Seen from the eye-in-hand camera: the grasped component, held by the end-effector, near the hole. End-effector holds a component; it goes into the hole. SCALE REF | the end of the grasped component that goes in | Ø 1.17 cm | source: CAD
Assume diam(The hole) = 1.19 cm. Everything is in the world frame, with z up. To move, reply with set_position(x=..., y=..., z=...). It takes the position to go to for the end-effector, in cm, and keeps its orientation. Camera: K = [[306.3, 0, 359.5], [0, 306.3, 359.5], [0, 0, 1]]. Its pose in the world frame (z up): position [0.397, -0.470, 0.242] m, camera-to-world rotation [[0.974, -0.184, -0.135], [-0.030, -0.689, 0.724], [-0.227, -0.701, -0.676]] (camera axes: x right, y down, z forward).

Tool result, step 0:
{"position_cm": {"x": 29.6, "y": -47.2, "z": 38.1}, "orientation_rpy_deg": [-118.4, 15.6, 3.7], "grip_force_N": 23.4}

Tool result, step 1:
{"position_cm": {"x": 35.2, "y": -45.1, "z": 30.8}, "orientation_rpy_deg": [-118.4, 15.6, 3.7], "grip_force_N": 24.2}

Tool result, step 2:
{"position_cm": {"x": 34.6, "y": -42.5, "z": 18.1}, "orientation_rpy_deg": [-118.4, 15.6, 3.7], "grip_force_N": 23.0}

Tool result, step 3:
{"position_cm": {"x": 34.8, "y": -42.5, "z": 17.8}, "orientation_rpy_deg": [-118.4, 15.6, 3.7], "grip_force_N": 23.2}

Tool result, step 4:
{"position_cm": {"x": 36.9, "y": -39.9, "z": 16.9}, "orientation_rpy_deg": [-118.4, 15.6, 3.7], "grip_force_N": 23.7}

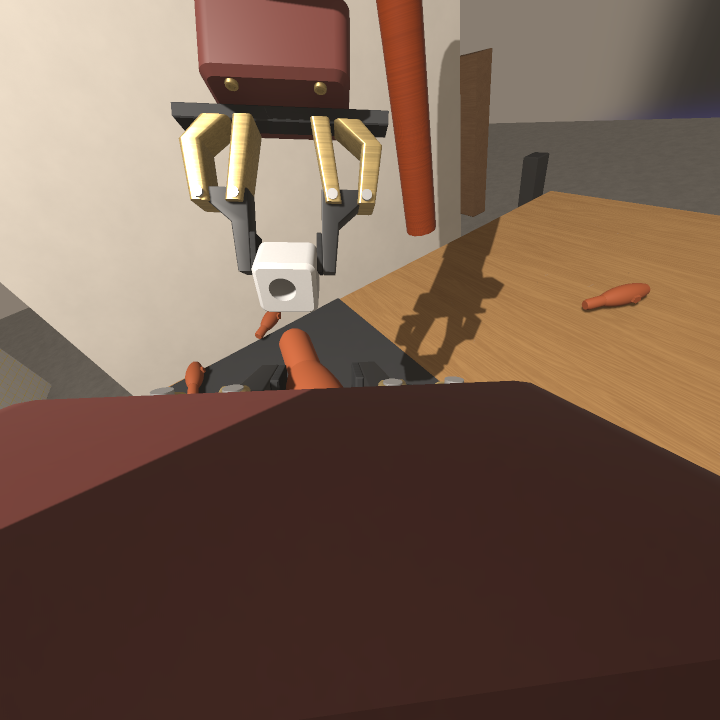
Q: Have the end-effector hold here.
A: set_position(x=36.9, y=-39.9, z=16.9)

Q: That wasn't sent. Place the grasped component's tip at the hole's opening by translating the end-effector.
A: set_position(x=36.2, y=-36.9, z=17.3)
